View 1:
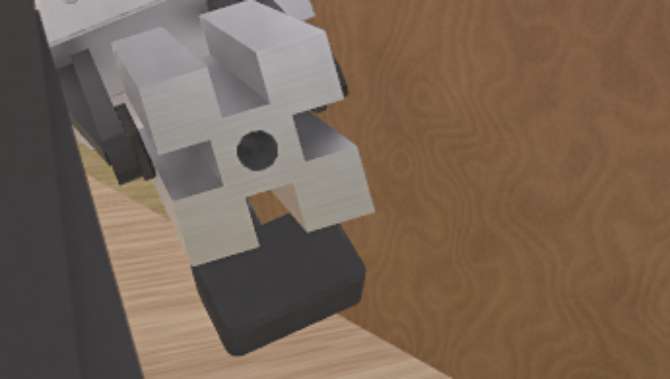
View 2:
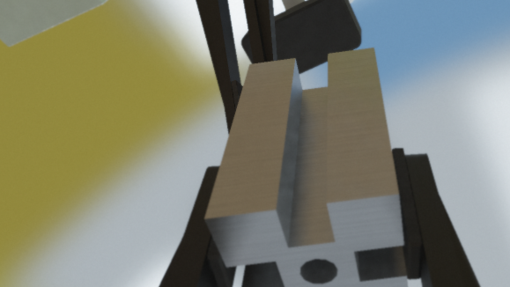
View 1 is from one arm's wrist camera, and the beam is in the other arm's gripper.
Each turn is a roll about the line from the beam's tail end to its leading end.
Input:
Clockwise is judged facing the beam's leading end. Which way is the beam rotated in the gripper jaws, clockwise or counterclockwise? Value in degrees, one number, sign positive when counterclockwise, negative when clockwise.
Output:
-5
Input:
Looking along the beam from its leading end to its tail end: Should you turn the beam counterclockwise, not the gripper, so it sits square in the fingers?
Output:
Yes
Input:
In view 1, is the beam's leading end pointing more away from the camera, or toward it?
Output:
Toward
